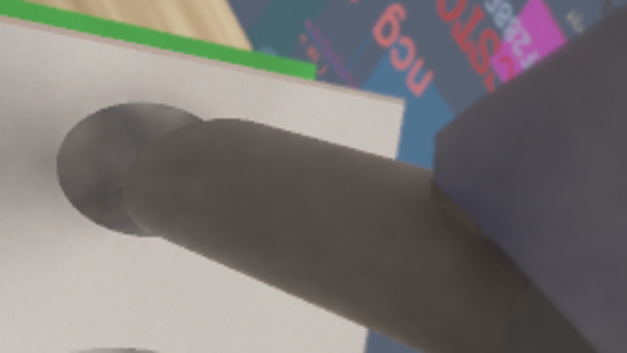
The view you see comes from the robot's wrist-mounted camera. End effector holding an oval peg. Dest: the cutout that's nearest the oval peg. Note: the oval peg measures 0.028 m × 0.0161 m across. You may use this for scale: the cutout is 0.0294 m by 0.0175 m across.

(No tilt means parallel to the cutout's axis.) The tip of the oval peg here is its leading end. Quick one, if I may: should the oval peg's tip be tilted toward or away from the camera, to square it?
Toward

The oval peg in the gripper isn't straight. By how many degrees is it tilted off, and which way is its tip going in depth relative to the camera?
3°, tip away from the camera

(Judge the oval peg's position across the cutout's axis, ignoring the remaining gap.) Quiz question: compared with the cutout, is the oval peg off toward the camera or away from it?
Away from it

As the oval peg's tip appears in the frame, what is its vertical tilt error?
Tip tilted up

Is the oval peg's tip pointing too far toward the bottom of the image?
No

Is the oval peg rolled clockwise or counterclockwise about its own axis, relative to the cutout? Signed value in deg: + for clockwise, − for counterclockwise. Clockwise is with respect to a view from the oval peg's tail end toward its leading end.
-12

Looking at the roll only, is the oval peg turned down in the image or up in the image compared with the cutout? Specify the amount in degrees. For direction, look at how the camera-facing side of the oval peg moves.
down, 12°

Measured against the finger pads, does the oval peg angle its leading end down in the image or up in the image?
up

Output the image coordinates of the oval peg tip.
(214, 180)

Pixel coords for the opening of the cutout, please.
(150, 170)

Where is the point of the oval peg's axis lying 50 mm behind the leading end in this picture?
(516, 285)

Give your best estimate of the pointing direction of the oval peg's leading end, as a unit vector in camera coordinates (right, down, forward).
[-0.55, -0.16, 0.82]

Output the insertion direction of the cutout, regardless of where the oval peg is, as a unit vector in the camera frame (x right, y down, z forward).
[-0.61, -0.09, 0.79]

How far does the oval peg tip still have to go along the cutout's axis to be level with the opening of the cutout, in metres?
0.0069 m

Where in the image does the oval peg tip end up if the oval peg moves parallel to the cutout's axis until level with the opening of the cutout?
(181, 173)

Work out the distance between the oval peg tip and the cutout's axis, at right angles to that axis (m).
0.0052 m
